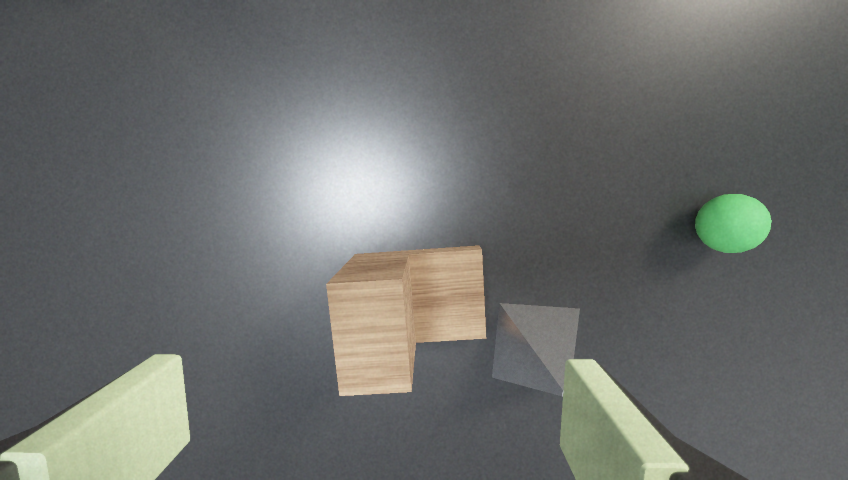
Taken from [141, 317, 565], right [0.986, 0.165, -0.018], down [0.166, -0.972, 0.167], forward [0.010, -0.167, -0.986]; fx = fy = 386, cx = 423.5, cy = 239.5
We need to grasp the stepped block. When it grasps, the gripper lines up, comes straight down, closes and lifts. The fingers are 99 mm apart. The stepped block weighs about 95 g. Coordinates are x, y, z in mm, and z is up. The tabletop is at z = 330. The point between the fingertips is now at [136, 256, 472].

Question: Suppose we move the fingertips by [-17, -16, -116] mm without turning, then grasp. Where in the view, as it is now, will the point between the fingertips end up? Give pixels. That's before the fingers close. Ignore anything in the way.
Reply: [370, 303]

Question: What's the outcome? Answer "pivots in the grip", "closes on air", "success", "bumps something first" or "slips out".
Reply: success

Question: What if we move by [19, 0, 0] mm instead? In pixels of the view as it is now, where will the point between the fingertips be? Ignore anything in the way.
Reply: [444, 412]

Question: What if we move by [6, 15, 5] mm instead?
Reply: [402, 363]

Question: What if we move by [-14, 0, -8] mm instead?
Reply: [329, 378]
